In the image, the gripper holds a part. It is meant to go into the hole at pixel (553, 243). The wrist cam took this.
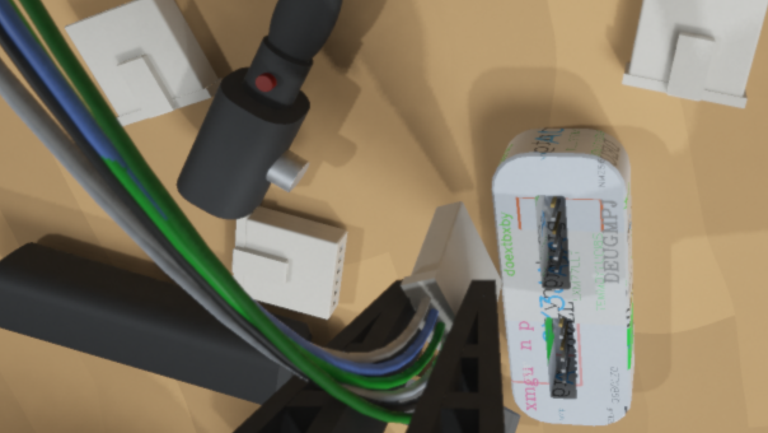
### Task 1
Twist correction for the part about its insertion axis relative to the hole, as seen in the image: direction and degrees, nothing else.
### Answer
clockwise 15°
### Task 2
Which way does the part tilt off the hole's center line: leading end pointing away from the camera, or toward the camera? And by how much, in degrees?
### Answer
Toward, 5°
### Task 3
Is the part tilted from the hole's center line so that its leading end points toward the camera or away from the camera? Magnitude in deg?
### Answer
Toward, 5°
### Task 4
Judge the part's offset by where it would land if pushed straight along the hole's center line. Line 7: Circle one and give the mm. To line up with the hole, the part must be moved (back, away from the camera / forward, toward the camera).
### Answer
Forward, toward the camera, 6 mm
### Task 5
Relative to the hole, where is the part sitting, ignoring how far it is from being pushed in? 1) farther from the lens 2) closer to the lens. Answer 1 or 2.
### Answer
1
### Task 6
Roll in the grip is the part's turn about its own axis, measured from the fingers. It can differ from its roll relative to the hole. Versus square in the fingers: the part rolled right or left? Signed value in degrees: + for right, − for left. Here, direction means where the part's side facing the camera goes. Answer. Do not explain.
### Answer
-16
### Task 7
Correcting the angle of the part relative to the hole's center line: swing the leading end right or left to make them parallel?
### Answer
Right
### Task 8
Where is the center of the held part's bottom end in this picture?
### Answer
(470, 245)
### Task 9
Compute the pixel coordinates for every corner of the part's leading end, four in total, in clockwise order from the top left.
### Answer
(435, 206), (462, 199), (502, 282), (477, 287)
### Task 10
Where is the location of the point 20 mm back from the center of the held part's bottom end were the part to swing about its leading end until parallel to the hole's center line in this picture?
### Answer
(439, 312)
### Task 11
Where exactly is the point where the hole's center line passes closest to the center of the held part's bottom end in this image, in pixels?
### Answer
(551, 249)
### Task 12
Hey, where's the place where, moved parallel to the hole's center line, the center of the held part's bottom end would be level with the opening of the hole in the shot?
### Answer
(472, 239)
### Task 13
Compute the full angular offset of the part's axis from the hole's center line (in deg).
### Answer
7°
